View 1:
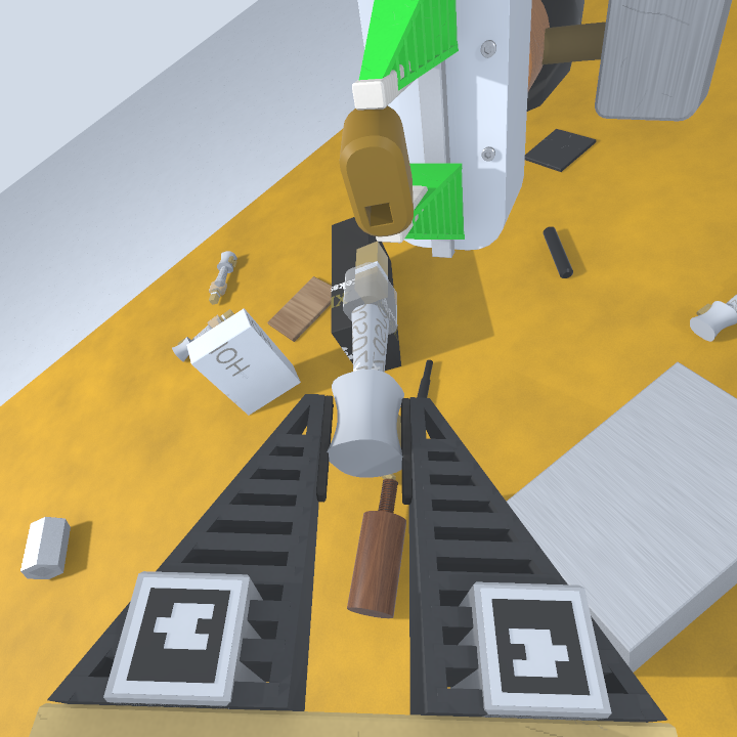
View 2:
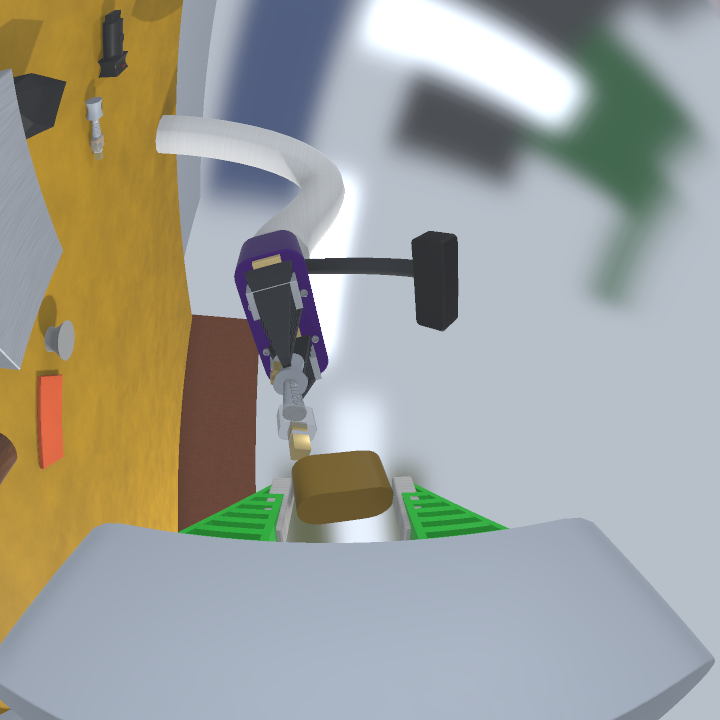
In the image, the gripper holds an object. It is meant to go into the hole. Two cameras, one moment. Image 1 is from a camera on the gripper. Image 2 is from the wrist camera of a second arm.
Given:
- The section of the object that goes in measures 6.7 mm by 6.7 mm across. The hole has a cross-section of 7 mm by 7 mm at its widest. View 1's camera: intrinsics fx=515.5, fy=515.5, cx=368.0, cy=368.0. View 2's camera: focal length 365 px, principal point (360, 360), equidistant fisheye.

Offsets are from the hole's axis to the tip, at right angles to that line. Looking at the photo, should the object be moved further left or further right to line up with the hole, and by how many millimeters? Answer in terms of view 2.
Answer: Further right, 4.9 mm
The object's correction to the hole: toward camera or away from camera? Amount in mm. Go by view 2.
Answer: Toward camera, 2.2 mm.
